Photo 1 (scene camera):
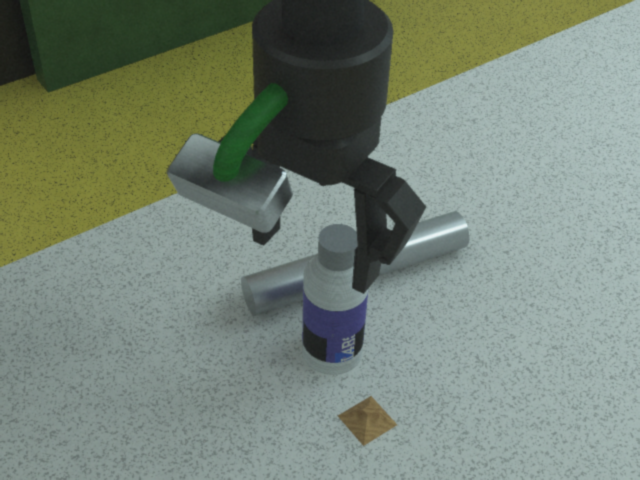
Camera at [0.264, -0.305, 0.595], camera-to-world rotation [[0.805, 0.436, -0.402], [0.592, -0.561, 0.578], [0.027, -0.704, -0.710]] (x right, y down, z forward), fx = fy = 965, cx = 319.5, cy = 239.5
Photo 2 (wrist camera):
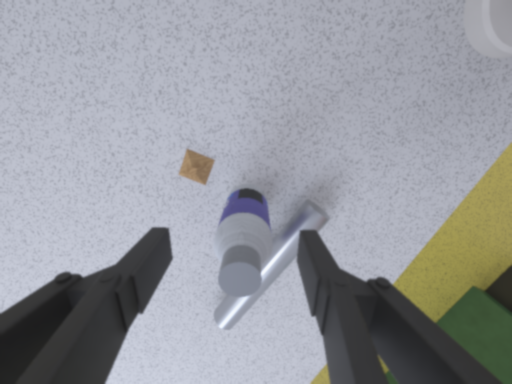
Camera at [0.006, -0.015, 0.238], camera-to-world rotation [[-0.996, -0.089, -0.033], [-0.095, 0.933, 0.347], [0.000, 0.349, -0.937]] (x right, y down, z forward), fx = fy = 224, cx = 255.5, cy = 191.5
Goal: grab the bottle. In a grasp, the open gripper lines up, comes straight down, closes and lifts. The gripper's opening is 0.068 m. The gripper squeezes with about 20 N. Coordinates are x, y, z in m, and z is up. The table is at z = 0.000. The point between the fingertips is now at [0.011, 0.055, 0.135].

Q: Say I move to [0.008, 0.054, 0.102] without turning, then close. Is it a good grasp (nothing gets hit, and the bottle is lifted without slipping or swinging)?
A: No
